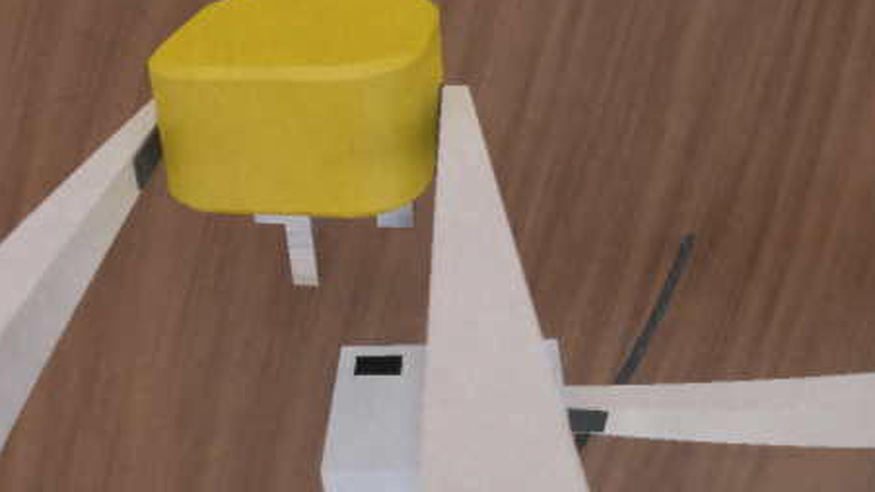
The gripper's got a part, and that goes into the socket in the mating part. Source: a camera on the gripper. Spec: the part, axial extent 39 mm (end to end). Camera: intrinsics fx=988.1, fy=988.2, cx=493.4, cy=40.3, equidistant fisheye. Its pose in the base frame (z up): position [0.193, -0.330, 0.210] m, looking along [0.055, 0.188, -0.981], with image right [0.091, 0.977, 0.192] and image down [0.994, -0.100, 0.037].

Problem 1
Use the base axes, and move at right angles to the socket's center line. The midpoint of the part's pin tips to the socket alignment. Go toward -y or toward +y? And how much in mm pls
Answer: +y, 15.3 mm
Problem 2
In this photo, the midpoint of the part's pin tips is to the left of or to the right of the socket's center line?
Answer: left
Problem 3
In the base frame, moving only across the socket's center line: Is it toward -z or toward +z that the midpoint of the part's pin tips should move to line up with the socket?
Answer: +z
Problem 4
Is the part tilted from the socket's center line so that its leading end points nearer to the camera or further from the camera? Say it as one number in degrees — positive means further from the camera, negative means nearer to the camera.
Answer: 0
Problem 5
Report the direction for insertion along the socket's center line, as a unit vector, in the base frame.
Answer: [0.96, 0.00, -0.28]
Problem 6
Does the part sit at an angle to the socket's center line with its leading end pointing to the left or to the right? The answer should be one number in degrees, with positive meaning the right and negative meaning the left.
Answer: 0
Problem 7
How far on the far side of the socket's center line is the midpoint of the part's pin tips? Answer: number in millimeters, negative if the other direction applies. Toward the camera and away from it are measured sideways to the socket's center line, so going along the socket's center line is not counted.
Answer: 28.1
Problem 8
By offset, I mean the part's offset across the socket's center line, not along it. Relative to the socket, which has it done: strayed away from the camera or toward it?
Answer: away
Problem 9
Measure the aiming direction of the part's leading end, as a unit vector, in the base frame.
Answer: [0.96, 0.00, -0.28]
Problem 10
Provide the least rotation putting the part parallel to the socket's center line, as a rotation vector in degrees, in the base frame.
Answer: [0, 0, 0]
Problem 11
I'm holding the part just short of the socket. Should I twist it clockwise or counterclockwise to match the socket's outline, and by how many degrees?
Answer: Counterclockwise, 6 degrees.
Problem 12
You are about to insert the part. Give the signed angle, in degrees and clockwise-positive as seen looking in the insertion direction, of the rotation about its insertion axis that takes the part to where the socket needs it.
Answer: -6°
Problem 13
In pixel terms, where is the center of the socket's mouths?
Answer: (447, 401)
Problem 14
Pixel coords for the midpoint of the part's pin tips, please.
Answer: (323, 250)
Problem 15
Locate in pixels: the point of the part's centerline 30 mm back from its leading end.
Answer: (303, 81)
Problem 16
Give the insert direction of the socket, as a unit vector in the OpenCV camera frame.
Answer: [0.03, 0.95, 0.32]
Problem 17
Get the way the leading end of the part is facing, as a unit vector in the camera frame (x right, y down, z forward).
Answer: [0.03, 0.95, 0.32]
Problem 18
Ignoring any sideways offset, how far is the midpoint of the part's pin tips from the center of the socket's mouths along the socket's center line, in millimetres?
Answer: 11.9 mm
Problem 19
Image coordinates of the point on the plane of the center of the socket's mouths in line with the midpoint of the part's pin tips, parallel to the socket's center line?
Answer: (331, 309)
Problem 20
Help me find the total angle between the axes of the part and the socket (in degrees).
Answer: 0°
